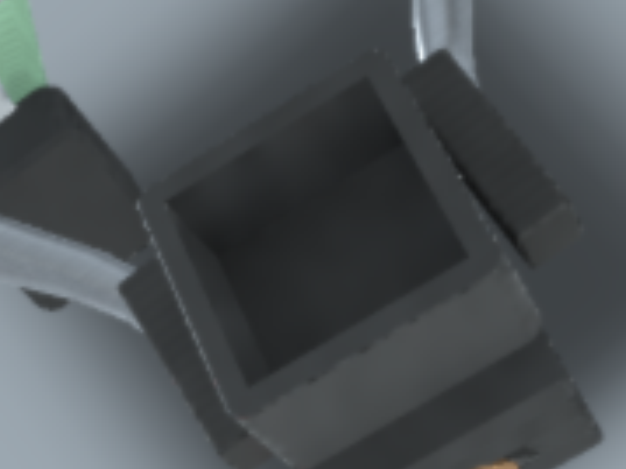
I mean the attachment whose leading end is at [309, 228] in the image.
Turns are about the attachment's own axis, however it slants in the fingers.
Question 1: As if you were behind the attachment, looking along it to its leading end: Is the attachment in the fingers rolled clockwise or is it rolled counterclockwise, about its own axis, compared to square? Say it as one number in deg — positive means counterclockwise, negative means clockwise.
+6.7
